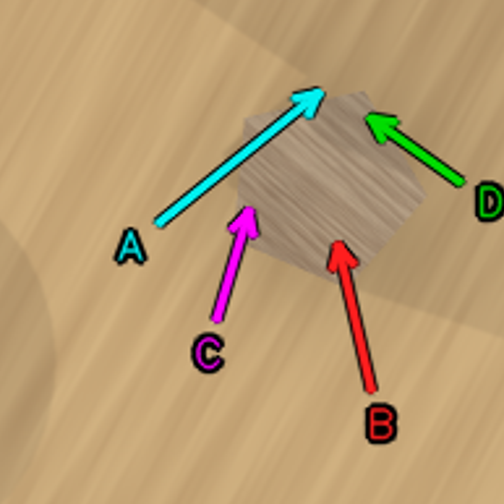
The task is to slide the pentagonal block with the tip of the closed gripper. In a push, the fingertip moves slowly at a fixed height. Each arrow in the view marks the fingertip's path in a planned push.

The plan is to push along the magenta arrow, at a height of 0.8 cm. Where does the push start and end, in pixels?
From (216, 318) to (248, 211)

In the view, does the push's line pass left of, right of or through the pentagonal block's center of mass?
Left of it

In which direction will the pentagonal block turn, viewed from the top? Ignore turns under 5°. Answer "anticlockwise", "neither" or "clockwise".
clockwise
